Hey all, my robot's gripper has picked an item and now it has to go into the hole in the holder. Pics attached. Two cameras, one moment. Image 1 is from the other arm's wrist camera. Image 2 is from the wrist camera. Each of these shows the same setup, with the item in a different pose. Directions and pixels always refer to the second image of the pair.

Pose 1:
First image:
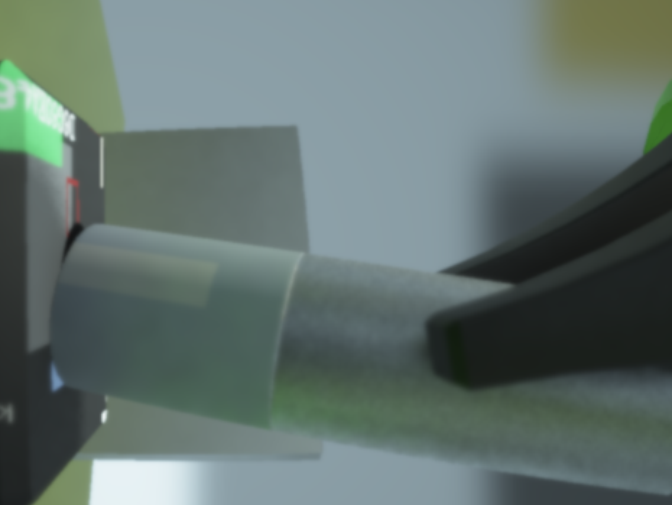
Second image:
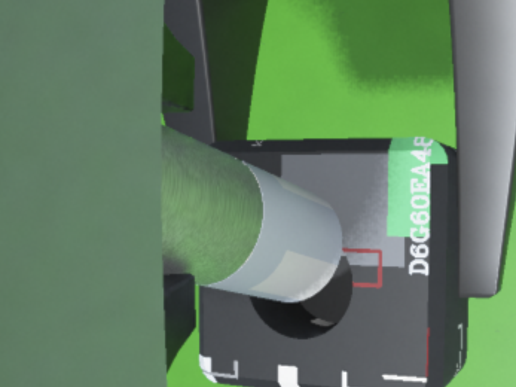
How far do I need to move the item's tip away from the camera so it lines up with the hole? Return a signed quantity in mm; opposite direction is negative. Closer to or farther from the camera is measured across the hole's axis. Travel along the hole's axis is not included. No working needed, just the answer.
1
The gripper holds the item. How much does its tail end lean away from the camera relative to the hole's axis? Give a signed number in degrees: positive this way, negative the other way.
6

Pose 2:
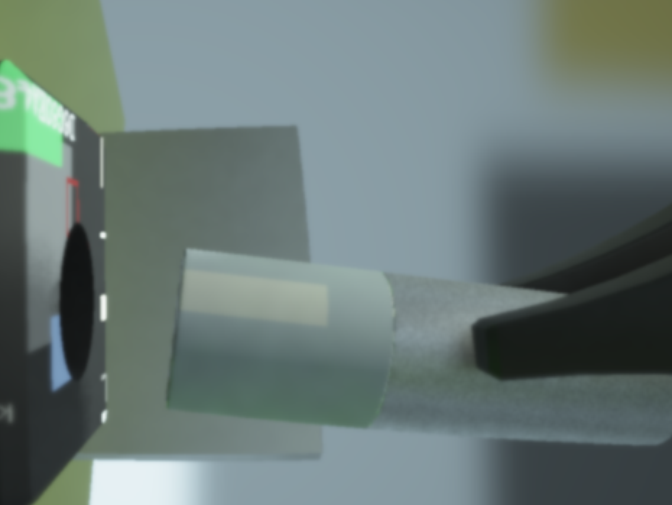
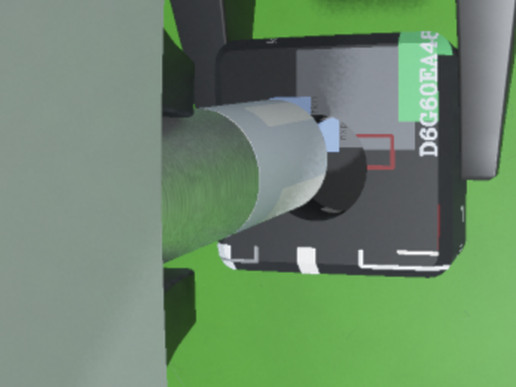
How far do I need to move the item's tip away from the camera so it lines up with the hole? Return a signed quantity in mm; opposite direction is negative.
-2
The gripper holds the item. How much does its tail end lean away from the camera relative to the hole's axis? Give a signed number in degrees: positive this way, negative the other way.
7

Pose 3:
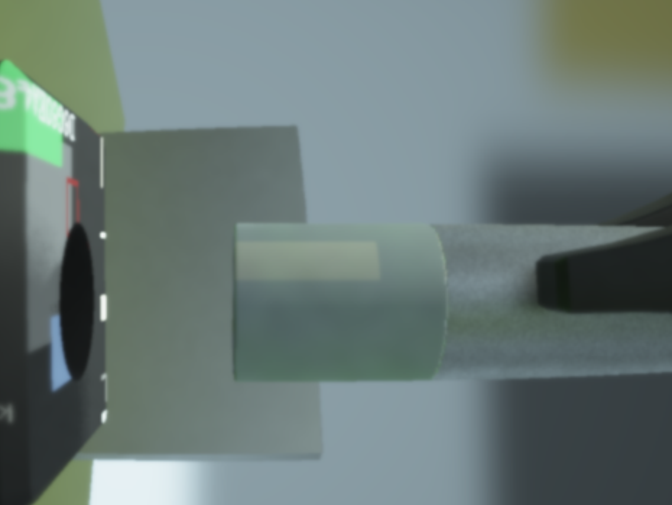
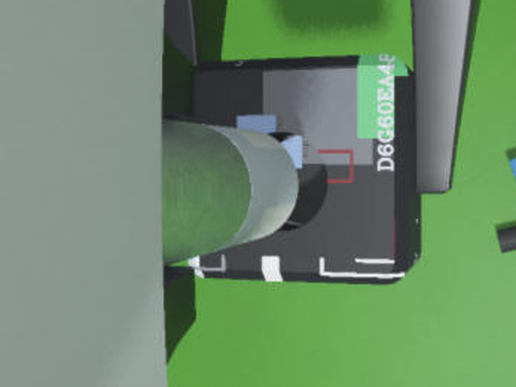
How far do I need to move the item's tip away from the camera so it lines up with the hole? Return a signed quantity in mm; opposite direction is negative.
0
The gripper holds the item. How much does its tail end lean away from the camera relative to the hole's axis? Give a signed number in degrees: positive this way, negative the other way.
0

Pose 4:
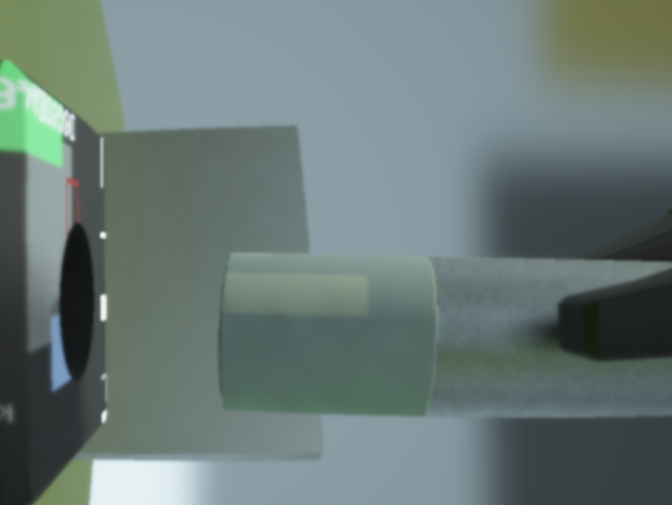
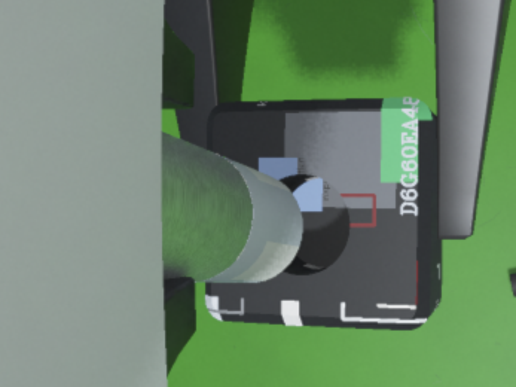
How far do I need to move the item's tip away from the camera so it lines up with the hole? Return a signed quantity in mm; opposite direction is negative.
-3
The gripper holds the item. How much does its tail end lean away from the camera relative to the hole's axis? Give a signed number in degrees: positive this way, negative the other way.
0

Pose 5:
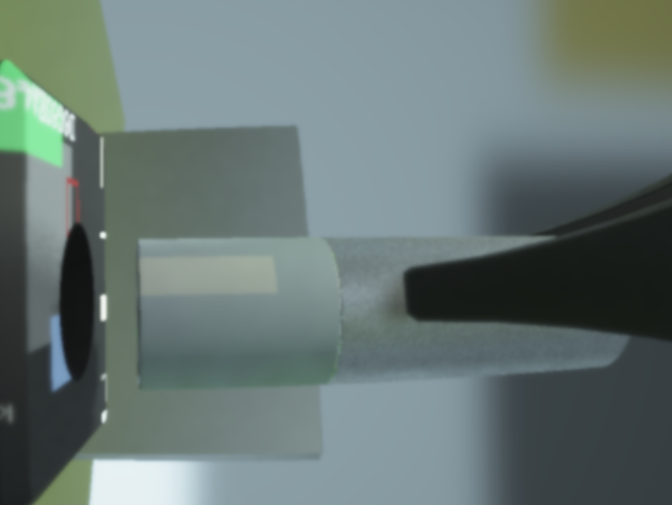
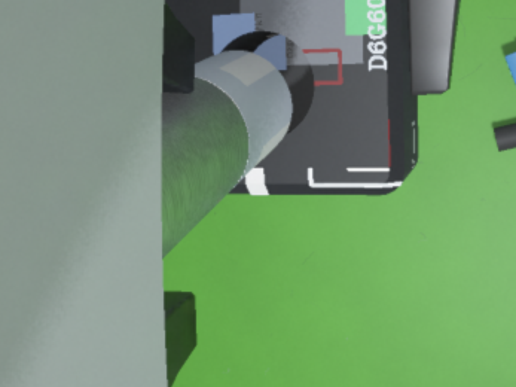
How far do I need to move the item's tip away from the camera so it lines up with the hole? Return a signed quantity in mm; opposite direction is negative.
-2
